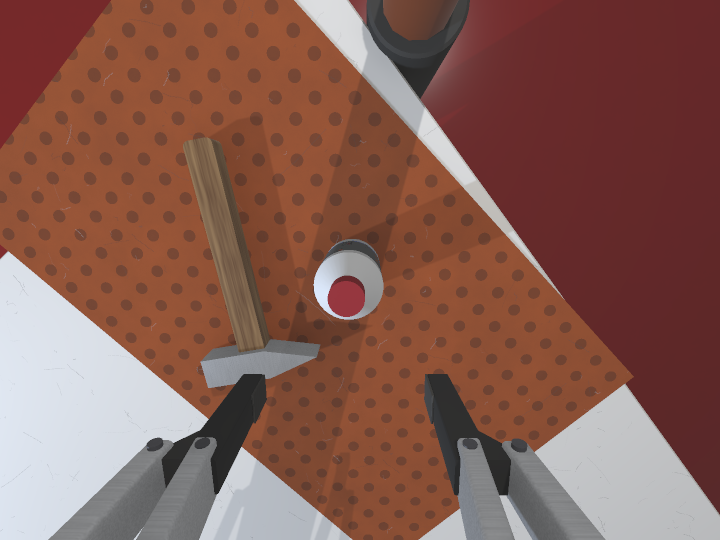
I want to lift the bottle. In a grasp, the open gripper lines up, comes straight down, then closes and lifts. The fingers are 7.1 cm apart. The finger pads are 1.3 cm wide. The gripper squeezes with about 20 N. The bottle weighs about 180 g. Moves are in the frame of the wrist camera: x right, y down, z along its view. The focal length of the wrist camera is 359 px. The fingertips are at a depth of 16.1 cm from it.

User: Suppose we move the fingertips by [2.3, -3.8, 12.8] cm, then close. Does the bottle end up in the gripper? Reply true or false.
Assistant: false
